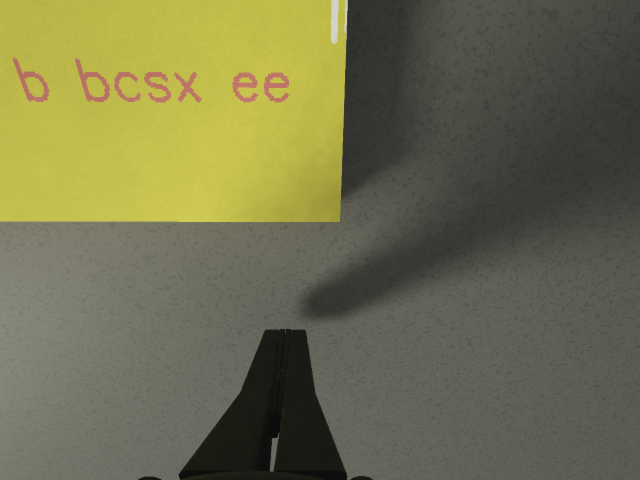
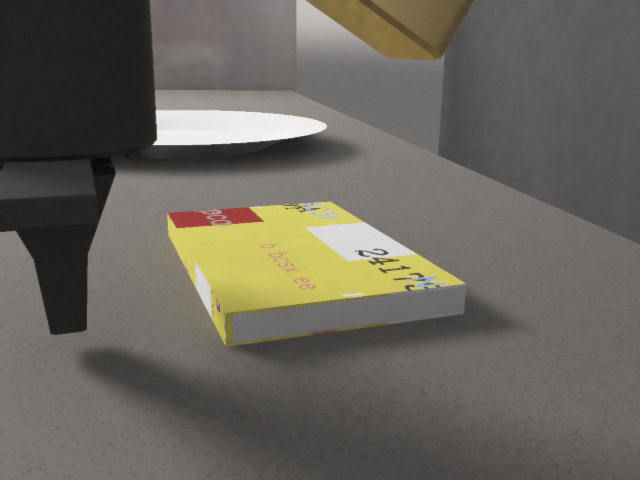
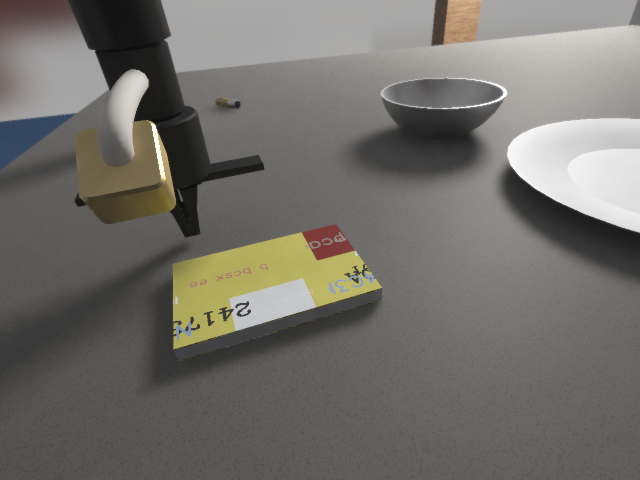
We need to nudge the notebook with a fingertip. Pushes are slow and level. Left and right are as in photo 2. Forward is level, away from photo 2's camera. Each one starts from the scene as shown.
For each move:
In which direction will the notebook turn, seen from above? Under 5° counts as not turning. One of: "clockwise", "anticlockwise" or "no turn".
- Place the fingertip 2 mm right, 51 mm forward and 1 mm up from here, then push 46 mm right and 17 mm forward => no turn
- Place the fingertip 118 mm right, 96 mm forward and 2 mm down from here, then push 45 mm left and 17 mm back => no turn
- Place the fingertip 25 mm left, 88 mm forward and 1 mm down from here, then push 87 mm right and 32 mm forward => clockwise
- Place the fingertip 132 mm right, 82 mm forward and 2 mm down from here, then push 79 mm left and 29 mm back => clockwise
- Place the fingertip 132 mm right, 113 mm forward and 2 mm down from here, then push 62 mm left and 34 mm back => no turn
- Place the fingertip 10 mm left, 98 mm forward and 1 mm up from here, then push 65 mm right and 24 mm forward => clockwise
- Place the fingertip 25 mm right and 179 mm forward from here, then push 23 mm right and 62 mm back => no turn
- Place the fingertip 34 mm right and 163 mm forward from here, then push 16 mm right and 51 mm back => no turn
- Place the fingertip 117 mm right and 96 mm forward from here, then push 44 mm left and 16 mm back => no turn
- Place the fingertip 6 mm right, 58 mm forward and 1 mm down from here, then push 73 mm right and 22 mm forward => no turn
